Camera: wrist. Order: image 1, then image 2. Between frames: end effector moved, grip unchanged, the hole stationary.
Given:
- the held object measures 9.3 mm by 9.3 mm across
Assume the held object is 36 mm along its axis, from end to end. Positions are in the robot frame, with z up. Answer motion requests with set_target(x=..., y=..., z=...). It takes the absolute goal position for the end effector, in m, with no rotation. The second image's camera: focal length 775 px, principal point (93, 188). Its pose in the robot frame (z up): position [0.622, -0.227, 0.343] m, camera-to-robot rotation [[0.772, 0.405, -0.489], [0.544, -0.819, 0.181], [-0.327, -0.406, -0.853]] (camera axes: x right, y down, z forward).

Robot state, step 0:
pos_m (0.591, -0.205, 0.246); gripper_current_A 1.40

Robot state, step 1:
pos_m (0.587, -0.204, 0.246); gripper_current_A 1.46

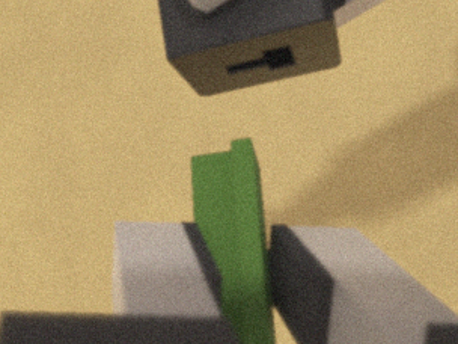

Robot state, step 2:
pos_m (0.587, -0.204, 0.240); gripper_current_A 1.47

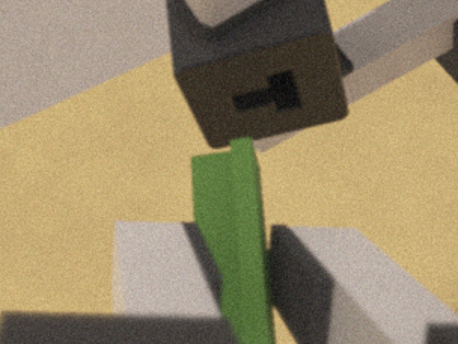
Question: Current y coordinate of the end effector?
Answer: -0.204
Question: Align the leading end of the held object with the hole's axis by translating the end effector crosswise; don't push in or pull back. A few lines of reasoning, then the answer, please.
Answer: Now at (0.587, -0.204, 0.240)
Move by (0.006, 0.004, -0.010)
x: 0.587 + 0.006 = 0.593
y: -0.204 + 0.004 = -0.200
z: 0.240 - 0.010 = 0.230
Answer: set_target(x=0.593, y=-0.200, z=0.230)
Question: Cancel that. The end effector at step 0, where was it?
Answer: (0.591, -0.205, 0.246)
